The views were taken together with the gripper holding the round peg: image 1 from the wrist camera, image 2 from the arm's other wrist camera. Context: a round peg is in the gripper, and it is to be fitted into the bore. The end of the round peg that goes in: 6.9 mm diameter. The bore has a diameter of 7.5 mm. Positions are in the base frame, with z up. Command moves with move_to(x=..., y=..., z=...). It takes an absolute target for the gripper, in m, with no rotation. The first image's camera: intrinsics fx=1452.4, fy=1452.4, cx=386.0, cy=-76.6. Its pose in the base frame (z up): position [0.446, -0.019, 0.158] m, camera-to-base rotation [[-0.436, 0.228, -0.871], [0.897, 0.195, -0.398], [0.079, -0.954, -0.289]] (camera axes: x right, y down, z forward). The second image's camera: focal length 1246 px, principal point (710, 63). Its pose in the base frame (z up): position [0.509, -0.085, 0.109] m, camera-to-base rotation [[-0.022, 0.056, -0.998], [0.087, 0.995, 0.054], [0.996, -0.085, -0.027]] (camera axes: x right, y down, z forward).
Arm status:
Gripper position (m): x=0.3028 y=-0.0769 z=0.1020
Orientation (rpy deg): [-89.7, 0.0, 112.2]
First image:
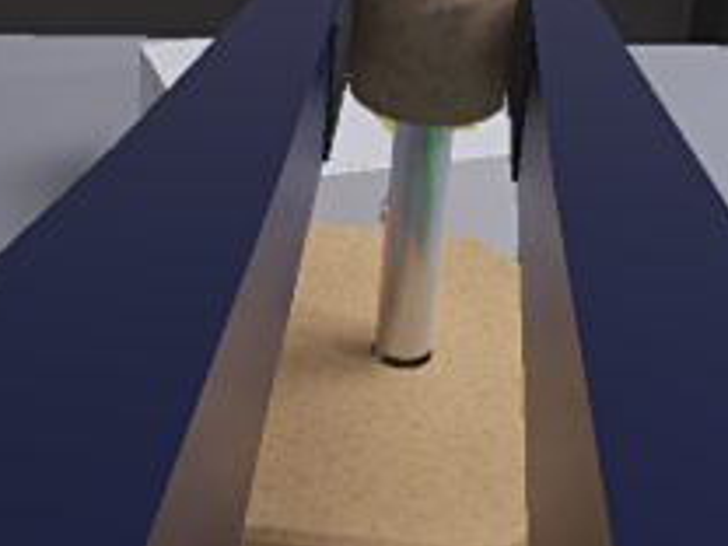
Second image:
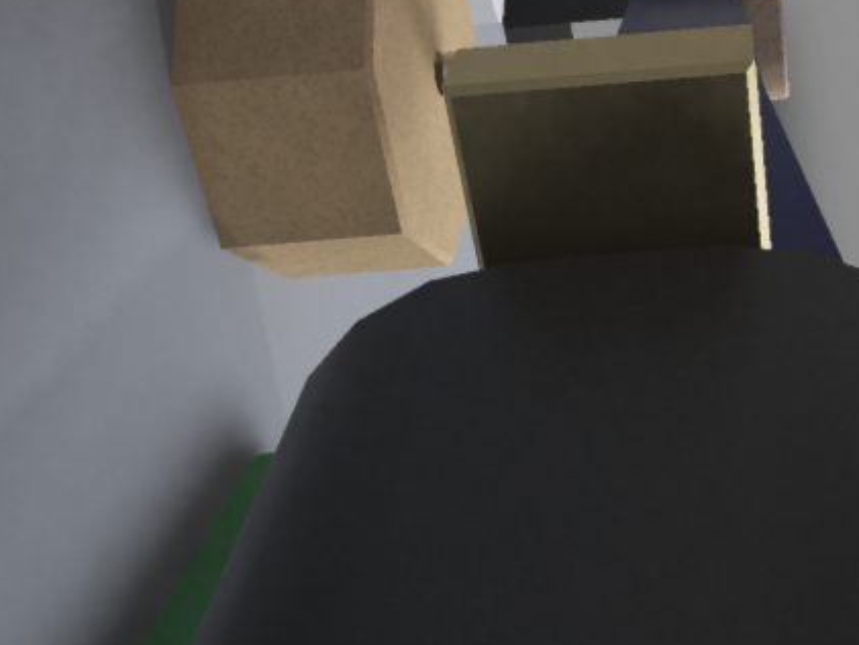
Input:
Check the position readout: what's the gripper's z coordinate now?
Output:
0.1020
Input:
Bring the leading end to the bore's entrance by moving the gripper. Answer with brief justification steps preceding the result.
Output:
Now at x=0.3028 y=-0.0769 z=0.1020
Move by x=-0.0001 y=-0.0001 z=-0.0002
x: 0.3028 - 0.0001 = 0.3027
y: -0.0769 - 0.0001 = -0.0770
z: 0.1020 - 0.0002 = 0.1018
Answer: move_to(x=0.3027, y=-0.0770, z=0.1018)
